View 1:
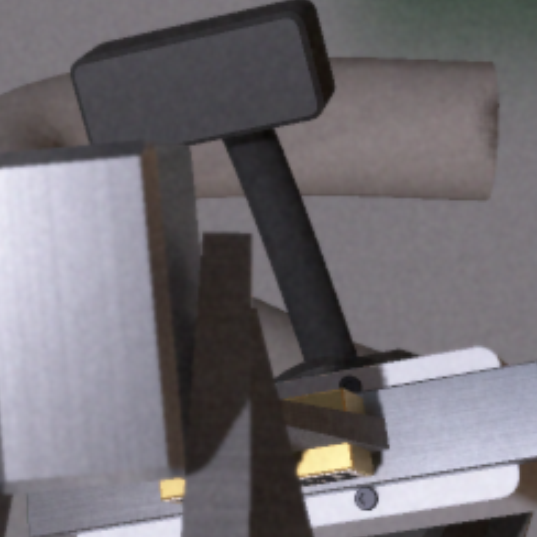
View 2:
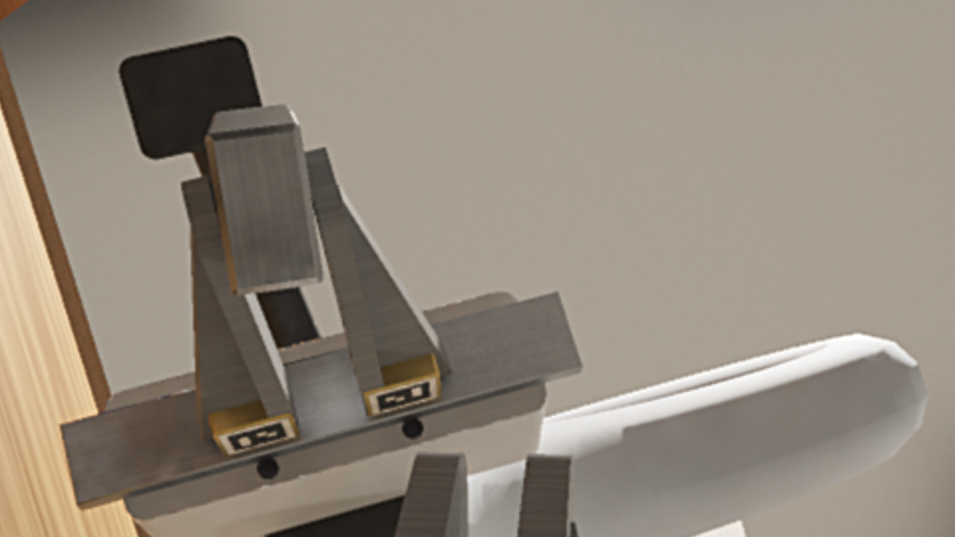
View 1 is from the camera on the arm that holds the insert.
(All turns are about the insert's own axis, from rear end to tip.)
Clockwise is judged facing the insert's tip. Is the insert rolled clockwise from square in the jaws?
Yes
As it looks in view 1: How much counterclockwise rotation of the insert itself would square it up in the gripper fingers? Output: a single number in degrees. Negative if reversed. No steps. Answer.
-6
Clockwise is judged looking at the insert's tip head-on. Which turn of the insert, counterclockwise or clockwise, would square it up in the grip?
Counterclockwise
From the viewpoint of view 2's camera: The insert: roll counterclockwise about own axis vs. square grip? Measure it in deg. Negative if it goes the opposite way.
-6
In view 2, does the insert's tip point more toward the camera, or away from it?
Toward
